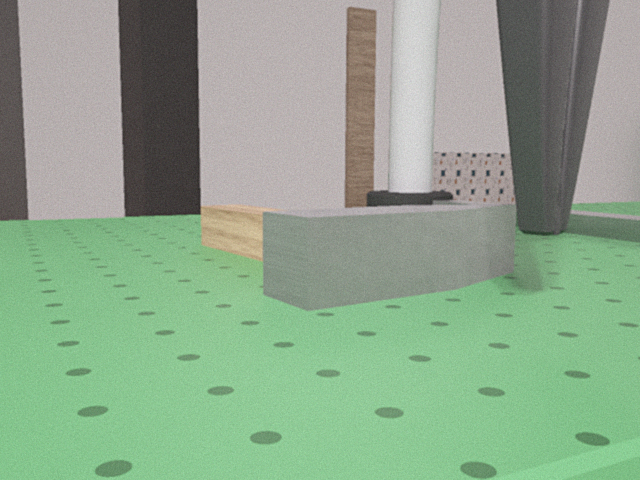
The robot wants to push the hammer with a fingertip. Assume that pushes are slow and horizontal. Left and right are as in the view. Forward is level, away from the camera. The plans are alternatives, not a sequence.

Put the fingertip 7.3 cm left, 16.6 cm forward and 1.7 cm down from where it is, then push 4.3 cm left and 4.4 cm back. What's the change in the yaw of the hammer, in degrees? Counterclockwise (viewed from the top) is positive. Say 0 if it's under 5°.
24

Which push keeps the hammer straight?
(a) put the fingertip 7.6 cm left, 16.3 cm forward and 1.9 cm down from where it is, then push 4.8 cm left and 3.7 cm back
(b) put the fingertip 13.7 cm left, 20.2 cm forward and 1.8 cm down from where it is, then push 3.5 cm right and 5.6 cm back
(b)

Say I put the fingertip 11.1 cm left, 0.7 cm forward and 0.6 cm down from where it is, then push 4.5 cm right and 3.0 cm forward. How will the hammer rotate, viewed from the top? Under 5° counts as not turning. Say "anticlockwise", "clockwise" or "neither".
neither

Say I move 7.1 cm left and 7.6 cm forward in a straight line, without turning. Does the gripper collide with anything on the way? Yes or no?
Yes

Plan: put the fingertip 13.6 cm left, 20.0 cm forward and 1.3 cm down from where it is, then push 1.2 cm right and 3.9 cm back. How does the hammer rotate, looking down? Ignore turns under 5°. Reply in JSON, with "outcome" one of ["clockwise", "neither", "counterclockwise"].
{"outcome": "neither"}

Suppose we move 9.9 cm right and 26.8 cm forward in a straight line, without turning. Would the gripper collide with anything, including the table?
No

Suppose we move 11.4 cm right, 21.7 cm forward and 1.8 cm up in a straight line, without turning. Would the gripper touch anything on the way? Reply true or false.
false
